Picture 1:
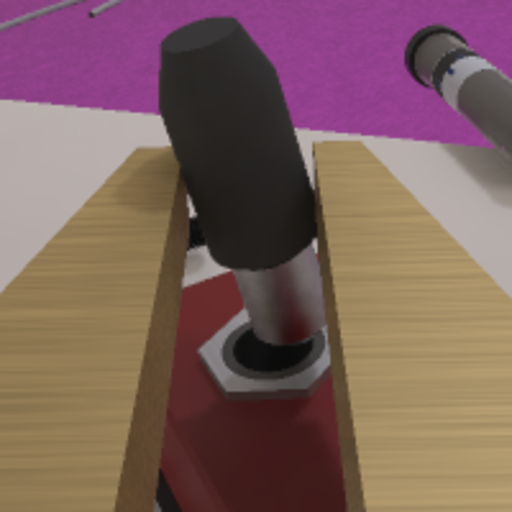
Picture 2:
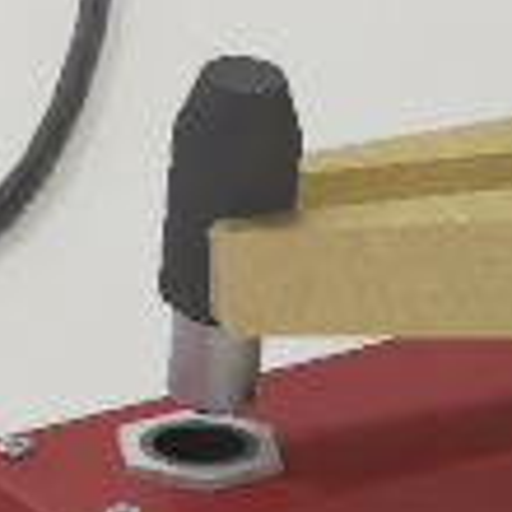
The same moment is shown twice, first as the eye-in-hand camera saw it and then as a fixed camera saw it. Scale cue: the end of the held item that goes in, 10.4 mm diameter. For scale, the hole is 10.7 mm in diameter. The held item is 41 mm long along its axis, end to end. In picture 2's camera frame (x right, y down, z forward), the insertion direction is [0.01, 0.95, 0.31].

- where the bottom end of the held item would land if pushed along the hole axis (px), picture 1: [299, 352]
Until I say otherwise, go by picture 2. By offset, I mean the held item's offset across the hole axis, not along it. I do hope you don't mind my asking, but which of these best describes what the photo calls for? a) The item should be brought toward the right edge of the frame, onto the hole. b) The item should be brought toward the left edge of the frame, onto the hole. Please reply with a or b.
b
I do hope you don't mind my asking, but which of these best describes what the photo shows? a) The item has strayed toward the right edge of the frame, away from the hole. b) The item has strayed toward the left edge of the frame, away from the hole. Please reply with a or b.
a
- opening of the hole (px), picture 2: [199, 444]
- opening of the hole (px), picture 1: [273, 345]
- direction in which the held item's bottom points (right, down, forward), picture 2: [-0.04, 0.90, 0.43]
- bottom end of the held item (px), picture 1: [295, 326]
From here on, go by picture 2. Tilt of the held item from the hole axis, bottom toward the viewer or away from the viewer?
away
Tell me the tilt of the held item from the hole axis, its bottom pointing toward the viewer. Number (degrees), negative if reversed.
-7
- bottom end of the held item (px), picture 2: [210, 400]
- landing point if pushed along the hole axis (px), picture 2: [210, 431]
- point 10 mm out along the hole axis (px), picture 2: [200, 362]
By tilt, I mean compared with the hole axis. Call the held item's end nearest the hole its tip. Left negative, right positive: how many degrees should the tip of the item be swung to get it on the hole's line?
4°
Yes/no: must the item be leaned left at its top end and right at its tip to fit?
yes
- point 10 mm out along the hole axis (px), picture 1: [262, 278]
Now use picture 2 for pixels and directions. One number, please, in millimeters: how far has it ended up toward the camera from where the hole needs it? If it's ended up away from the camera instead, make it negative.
-3.7 mm
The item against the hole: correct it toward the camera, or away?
toward the camera
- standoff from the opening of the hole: 3.9 mm
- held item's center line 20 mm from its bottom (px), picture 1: [251, 192]
